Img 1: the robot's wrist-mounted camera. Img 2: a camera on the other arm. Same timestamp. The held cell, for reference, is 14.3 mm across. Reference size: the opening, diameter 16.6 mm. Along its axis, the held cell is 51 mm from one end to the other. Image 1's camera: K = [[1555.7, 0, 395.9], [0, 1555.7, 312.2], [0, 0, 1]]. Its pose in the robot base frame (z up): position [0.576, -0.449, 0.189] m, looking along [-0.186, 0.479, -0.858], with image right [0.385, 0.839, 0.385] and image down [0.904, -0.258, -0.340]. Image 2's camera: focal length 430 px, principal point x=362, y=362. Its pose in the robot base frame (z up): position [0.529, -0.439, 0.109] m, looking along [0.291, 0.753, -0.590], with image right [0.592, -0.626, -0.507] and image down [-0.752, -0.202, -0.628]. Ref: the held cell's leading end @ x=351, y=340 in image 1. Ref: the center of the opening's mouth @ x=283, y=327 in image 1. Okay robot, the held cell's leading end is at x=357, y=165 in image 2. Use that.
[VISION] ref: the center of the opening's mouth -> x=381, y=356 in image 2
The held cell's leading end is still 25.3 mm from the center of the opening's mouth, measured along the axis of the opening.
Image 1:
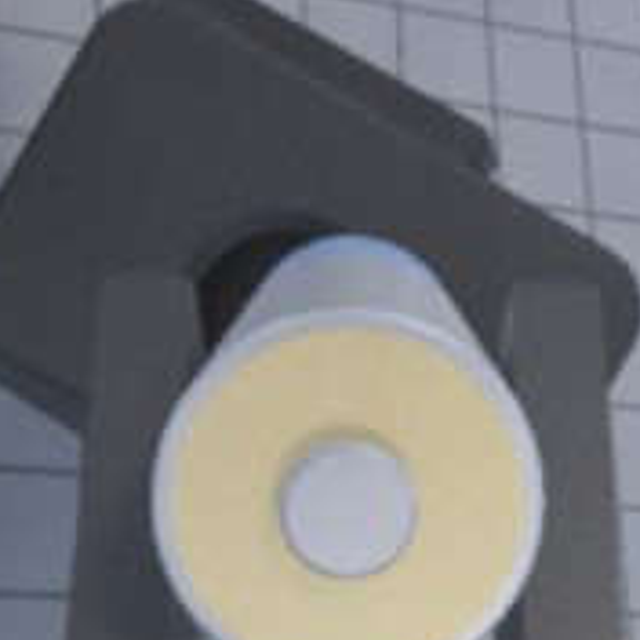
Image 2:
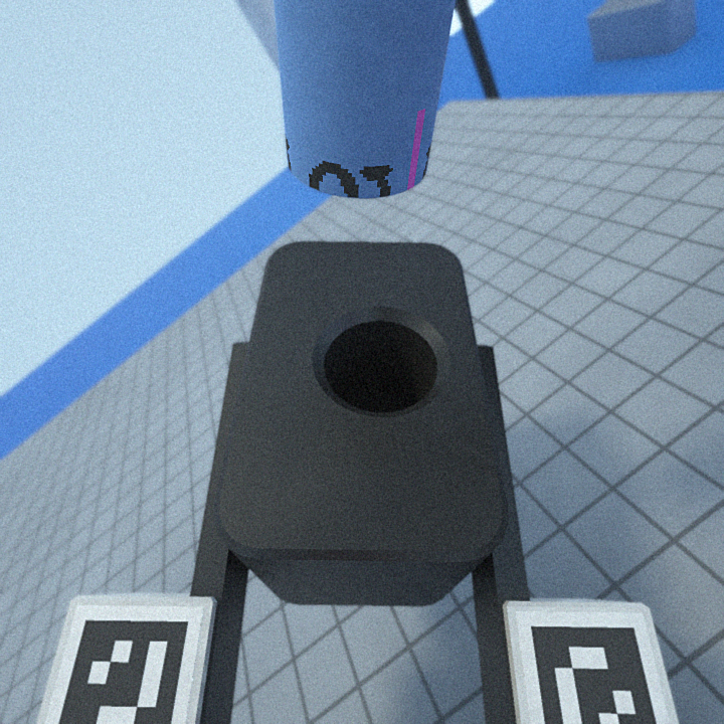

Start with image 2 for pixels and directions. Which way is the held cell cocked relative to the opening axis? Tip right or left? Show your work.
Tip at x=357, y=165
10 mm back along its center line: x=362, y=49
If it were straight, that would be at x=357, y=51
The difference has a component of 4.9 px right
At about 11.78 px/mm, that's 4.9 / 11.78 = 0.4 mm
Its back end leans asin(0.4 / 10) = 2° that way, so its tip points left
Final answer: left

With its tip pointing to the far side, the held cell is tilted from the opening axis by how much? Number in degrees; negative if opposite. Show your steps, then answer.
If it were straight, the held cell would be seen about 61° from end-on
It's seen about 64° from end-on
Its back end leans 64 - 61 = 3° to the far side, so its tip points to the near side
Final answer: -3

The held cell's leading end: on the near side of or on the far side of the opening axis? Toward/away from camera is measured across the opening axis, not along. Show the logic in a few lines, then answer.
Tip at x=357, y=165, opening at x=381, y=356
Gap along the axis ≈ 25.3 mm
Pushed straight in, it lands at x=357, y=327
Its miss has a component of 29.0 px to the far side
Scale that way ≈ 5.3 px/mm
Offset = 29.0 / 5.3 = 5.5 mm
Final answer: far side

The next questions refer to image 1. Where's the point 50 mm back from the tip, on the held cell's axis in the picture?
x=348, y=505

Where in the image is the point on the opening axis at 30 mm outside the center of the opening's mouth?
x=248, y=346

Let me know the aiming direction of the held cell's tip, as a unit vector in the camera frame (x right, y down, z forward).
[-0.03, -0.10, 0.99]

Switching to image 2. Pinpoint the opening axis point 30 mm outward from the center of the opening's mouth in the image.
x=395, y=148

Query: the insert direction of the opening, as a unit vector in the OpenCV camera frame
[-0.01, 0.59, 0.81]

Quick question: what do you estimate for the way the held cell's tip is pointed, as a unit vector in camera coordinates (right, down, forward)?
[-0.05, 0.64, 0.77]

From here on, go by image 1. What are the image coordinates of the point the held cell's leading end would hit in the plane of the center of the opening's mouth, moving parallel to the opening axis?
x=360, y=325
